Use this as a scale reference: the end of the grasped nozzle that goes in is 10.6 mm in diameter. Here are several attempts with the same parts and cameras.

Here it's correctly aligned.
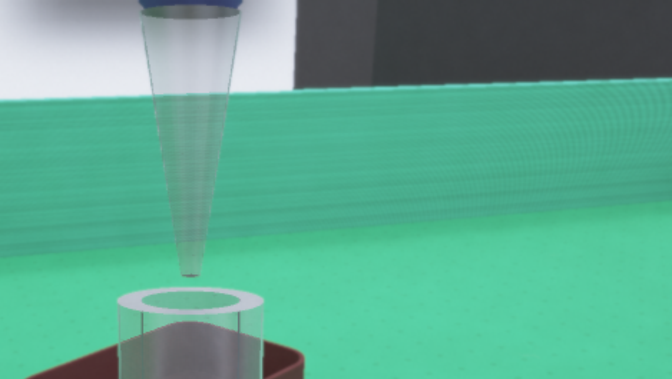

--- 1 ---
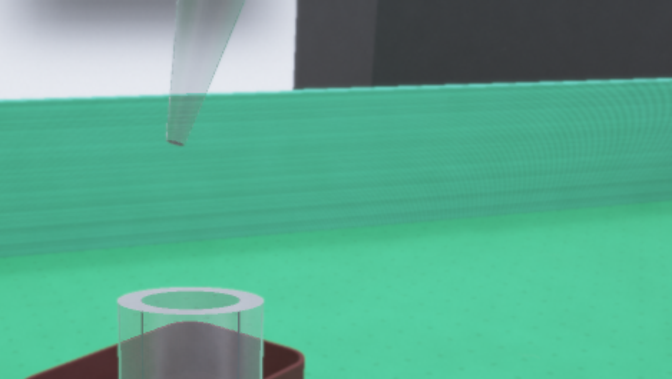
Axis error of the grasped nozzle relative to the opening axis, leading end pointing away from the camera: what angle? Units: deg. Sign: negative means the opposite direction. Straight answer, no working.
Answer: 9.9
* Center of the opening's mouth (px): (190, 299)

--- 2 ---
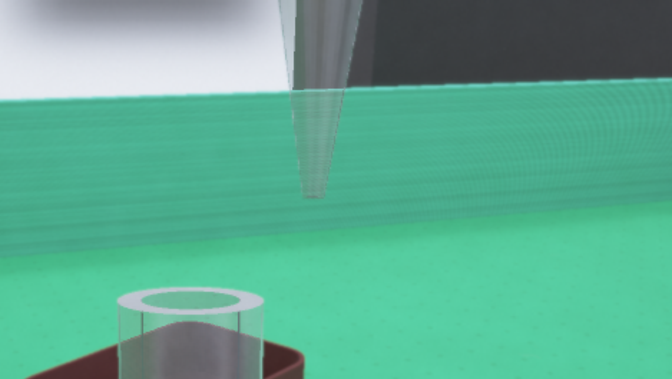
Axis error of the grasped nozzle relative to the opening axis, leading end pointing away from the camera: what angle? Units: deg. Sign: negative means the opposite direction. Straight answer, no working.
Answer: 0.0
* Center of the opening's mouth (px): (190, 299)

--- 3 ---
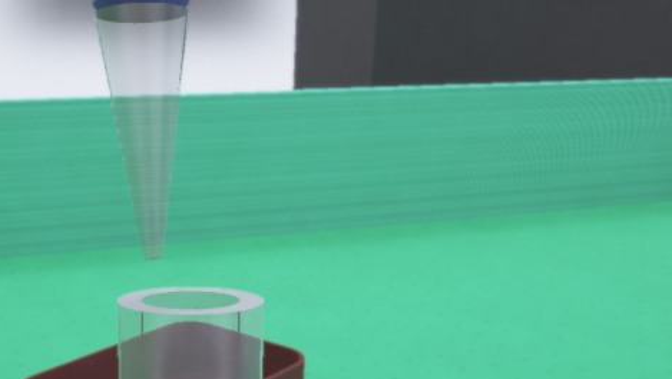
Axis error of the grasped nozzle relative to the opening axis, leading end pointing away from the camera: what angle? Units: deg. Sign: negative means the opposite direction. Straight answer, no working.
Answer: -4.1
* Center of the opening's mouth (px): (190, 299)

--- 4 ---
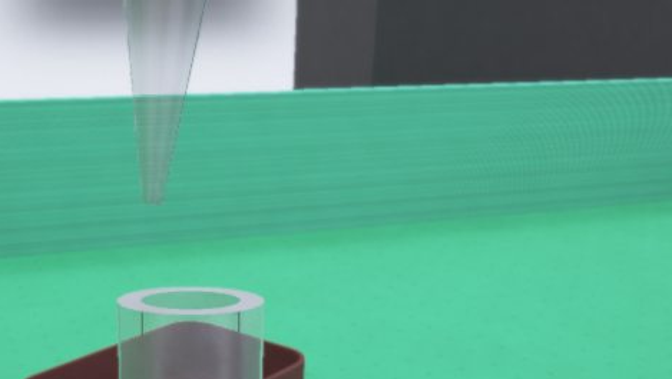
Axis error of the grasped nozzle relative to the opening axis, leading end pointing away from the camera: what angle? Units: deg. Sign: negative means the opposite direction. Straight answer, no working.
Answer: -2.9
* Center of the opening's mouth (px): (190, 299)

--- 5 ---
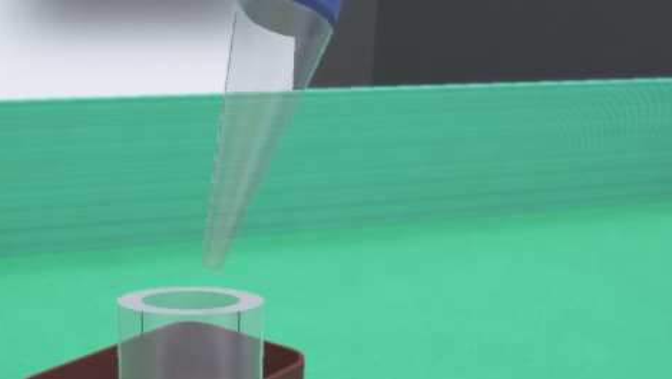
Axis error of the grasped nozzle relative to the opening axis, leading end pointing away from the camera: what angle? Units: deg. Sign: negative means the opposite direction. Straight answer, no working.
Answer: -13.2
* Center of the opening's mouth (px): (190, 299)

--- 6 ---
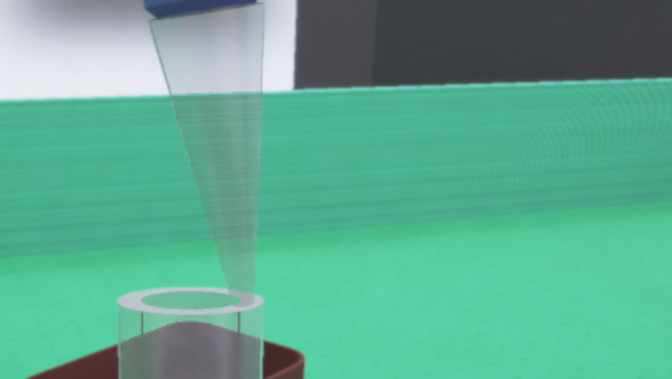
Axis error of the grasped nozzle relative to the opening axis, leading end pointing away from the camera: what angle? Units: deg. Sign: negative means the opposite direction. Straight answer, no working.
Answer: 6.0
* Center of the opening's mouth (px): (190, 299)

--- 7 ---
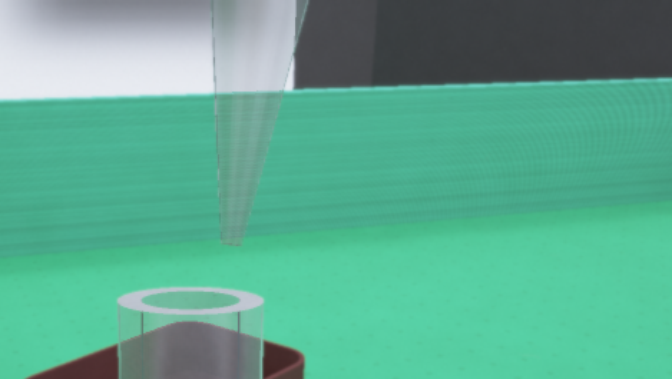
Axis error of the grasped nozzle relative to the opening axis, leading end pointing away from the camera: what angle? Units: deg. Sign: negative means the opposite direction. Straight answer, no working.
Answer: -3.9
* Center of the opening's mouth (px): (190, 299)
